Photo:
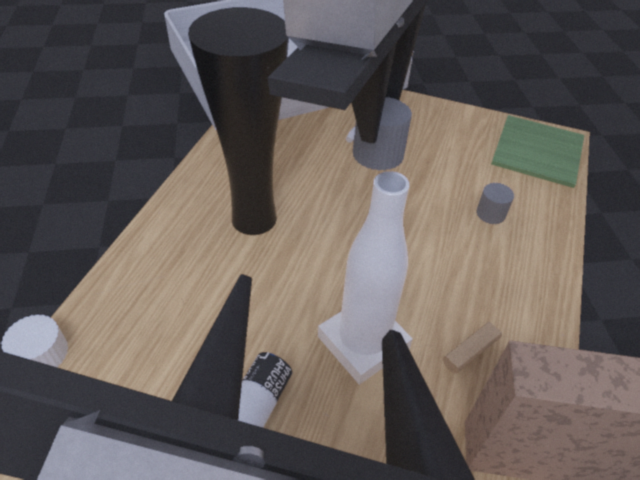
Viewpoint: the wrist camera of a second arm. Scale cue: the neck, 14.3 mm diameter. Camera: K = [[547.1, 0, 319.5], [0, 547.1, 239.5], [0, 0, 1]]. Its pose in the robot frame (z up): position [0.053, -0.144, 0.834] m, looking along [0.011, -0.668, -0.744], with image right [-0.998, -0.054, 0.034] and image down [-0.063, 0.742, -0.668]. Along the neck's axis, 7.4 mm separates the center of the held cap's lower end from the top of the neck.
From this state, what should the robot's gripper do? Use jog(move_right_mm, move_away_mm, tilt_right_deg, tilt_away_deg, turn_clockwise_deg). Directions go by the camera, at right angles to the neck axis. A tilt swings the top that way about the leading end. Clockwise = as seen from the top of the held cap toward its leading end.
jog(7.2, -7.2, 0, -3, 0)
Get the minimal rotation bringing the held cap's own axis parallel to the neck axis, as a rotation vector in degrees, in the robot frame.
[-3, 0, 0]
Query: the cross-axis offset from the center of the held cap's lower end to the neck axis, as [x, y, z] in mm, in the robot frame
[-6.2, 8.0, 0.0]
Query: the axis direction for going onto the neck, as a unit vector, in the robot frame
[0.00, 0.00, -1.00]
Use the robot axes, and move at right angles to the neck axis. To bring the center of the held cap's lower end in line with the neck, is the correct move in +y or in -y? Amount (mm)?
+y, 8 mm
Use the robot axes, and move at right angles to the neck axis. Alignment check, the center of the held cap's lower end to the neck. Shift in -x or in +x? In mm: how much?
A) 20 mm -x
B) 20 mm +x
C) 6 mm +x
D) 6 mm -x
D
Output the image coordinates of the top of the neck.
(391, 182)
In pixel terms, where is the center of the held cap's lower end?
(378, 154)
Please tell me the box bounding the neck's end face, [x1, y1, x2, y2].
[374, 170, 409, 194]
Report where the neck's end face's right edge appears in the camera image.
(409, 185)
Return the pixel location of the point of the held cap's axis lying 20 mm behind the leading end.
(384, 111)
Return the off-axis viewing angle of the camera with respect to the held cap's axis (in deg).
55°
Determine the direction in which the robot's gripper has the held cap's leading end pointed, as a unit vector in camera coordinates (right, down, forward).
[-0.04, 0.71, 0.71]
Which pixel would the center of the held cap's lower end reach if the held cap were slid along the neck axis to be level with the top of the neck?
(376, 168)
